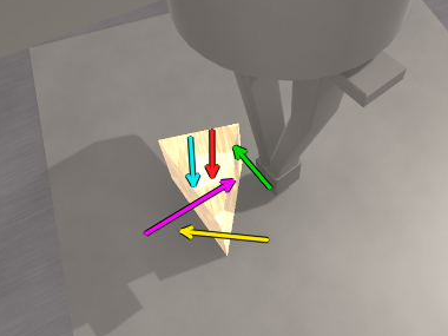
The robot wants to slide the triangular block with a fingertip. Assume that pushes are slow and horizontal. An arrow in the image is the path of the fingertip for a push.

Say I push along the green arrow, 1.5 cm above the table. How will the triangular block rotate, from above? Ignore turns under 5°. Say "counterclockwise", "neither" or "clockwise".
counterclockwise
